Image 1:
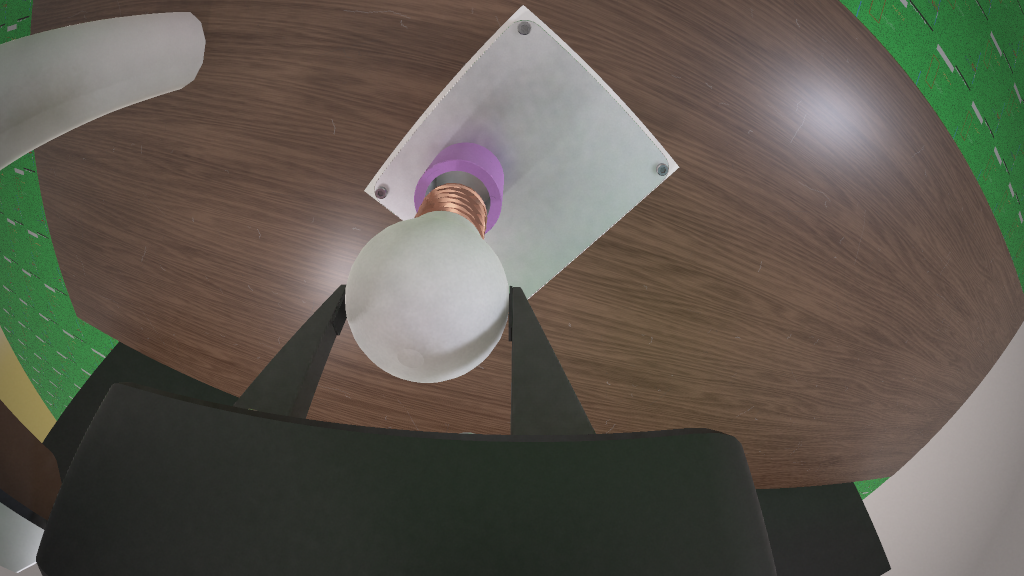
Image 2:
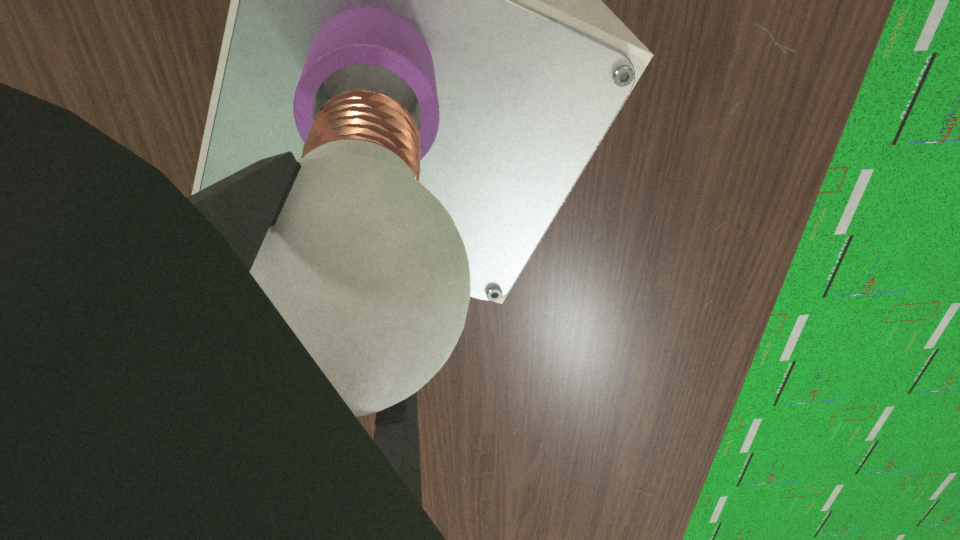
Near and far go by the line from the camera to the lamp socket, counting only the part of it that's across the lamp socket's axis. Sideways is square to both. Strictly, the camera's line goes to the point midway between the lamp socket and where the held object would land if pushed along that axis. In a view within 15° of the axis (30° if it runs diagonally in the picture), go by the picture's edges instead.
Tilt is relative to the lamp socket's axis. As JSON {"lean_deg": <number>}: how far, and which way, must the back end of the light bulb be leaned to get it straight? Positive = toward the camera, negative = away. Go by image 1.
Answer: {"lean_deg": 2}

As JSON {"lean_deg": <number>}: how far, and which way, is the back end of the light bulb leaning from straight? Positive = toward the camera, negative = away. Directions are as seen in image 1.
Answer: {"lean_deg": -2}

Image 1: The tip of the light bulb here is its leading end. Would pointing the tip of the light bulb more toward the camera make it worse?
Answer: Yes
